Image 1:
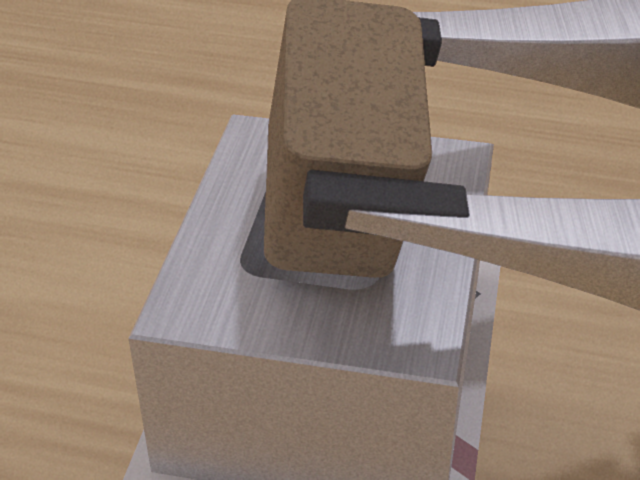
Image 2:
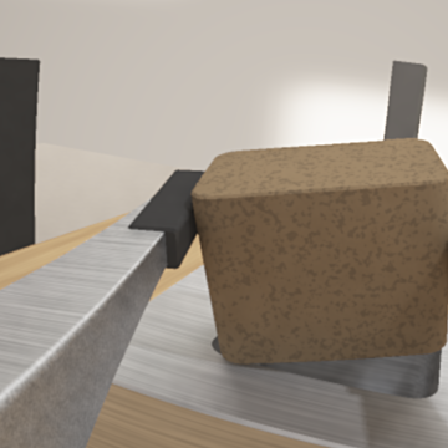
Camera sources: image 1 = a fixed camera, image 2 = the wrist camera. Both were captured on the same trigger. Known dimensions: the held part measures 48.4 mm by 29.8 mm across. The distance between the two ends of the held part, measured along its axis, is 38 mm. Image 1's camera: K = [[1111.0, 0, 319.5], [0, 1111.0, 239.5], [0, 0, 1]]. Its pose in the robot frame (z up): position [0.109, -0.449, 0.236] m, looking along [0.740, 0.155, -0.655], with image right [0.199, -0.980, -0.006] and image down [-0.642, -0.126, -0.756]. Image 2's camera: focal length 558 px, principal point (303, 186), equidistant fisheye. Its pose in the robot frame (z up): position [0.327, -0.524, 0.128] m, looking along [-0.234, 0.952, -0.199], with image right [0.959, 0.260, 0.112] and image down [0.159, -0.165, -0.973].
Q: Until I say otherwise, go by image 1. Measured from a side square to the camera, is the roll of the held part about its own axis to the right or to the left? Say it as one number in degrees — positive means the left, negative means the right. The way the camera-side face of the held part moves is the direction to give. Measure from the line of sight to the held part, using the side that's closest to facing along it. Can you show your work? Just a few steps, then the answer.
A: Across its bottom, its midline runs from (267, 186) to (389, 197)
Square to the camera, that would run from (269, 177) to (389, 206)
So it's rolled about 11° to the right
=> -11

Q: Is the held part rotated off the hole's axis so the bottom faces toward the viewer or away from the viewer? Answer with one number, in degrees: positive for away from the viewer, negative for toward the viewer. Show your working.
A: Bottom at (329, 191)
30 mm back along its center line: (350, 101)
If it were straight, that would be at (329, 83)
The difference has a component of 14.7 px toward the viewer
At about 2.58 px/mm, that's 14.7 / 2.58 = 5.7 mm
Its tail end leans asin(5.7 / 30) = 11° that way, so its bottom points away from the viewer
=> 11

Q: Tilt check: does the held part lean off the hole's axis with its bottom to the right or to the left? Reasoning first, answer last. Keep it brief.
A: Bottom at (329, 191)
30 mm back along its center line: (350, 101)
If it were straight, that would be at (329, 83)
The difference has a component of 21.5 px to the right
At about 4.65 px/mm, that's 21.5 / 4.65 = 4.6 mm
Its tail end leans asin(4.6 / 30) = 9° that way, so its bottom points to the left
=> Left

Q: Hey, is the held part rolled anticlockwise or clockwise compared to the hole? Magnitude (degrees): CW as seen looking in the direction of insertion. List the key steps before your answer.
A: Across its bottom, its midline runs from (267, 186) to (389, 197)
Matched to the hole, that would run from (269, 176) to (388, 207)
So it's rolled about 13° anticlockwise
=> 13° anticlockwise
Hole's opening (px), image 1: (326, 211)
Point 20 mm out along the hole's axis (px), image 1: (326, 143)
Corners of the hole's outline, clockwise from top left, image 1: (284, 142), (408, 156), (376, 293), (233, 273)
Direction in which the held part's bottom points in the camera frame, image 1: [-0.15, 0.61, 0.78]
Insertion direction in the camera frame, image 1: [0.01, 0.76, 0.65]
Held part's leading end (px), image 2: (333, 321)
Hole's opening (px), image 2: (332, 345)
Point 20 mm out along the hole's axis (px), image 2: (344, 265)
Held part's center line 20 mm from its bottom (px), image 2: (327, 242)
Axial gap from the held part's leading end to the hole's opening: 6.5 mm
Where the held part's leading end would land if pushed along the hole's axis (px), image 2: (329, 346)
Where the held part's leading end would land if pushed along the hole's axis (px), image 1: (329, 213)

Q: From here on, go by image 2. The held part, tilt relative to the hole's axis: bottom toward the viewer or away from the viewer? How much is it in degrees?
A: 10° away
